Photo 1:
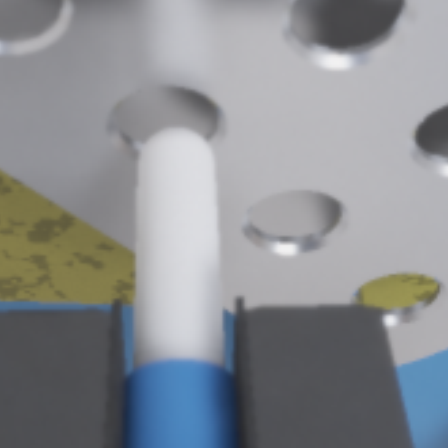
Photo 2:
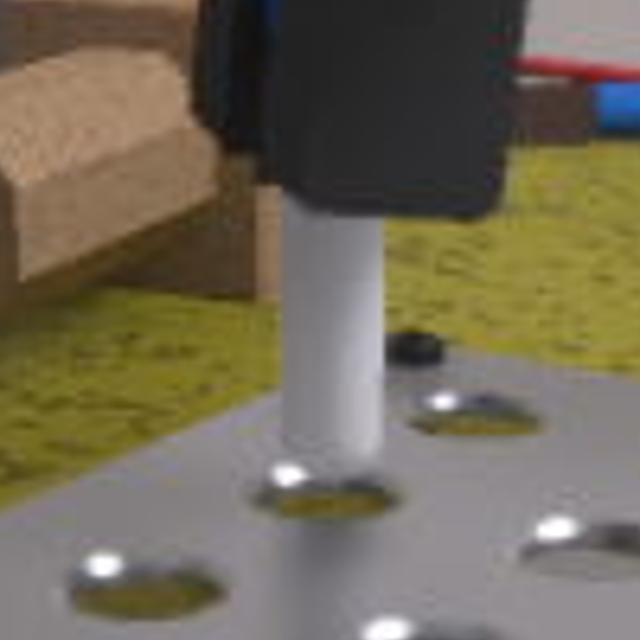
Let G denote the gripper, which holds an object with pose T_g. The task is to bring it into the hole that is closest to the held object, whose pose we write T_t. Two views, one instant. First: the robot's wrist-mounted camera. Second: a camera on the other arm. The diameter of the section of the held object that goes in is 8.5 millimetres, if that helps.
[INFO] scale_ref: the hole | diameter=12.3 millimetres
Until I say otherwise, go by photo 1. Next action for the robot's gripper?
It's lined up and straight, so push it straight in.
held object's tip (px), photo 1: [175, 137]
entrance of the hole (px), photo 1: [166, 127]
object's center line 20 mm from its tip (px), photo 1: [178, 293]
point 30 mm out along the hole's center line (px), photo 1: [167, 376]
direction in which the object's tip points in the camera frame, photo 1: [-0.02, -0.67, 0.74]
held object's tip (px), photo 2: [330, 479]
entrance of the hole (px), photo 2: [326, 492]
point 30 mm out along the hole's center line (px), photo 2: [327, 140]
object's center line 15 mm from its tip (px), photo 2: [331, 305]
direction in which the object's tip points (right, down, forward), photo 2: [-0.03, 0.96, 0.28]
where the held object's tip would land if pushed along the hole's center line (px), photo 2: [330, 496]
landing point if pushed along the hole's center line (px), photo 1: [175, 127]

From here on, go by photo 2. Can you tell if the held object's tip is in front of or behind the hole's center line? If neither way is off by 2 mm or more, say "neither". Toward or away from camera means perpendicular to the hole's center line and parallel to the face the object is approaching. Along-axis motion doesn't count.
neither

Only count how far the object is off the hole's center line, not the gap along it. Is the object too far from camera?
No

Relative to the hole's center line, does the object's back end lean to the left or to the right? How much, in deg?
0°
